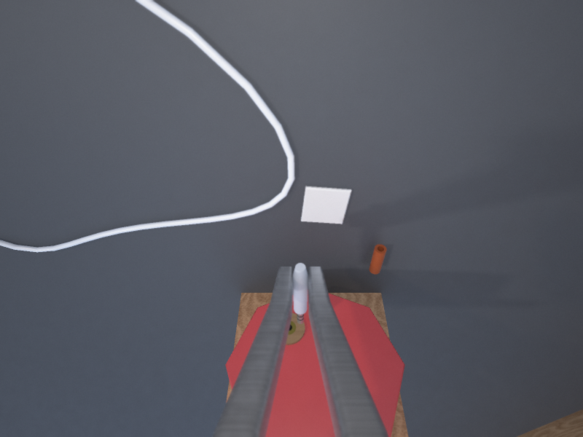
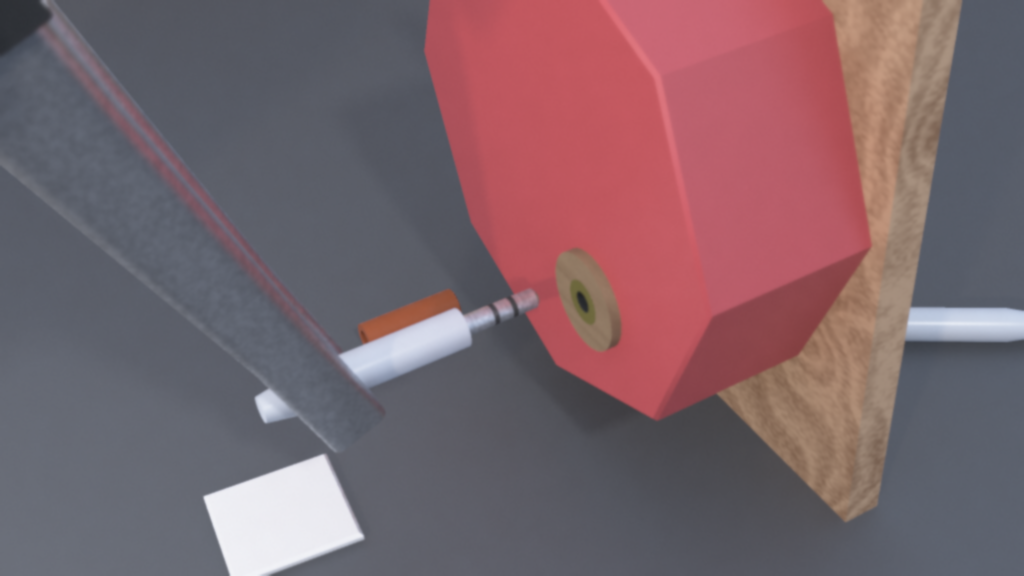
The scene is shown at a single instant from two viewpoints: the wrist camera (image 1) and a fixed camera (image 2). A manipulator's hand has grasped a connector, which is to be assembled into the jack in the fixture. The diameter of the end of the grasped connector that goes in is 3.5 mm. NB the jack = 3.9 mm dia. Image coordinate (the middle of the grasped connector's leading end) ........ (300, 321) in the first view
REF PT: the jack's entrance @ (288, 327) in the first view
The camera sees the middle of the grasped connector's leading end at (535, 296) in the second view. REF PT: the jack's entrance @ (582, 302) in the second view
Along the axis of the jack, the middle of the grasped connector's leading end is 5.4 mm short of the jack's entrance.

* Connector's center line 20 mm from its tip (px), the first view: (300, 302)
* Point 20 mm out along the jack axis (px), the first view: (287, 309)
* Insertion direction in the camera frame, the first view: [0.00, 0.69, 0.73]
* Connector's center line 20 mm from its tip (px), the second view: (429, 340)
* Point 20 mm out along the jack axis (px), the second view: (476, 346)
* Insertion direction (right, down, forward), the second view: [0.87, -0.35, 0.34]
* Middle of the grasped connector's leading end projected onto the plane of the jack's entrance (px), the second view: (563, 285)
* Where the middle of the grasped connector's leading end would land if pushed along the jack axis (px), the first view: (300, 325)
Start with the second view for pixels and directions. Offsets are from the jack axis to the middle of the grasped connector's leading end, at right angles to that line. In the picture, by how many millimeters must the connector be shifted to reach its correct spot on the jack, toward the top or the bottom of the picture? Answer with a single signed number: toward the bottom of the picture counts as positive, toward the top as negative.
+4 mm
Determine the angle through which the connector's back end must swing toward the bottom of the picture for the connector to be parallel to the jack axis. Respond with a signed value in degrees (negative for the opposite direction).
0
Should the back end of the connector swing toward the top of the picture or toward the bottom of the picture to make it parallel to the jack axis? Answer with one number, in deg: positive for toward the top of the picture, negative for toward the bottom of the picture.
0
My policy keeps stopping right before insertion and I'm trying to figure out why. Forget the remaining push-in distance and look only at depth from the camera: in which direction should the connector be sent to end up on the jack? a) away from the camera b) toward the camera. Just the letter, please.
b
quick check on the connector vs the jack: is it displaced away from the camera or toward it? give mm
away from the camera, 5 mm
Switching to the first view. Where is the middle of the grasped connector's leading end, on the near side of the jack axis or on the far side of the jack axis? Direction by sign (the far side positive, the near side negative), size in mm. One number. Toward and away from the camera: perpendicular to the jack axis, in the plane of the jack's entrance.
1
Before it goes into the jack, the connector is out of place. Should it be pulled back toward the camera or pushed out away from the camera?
Pulled back
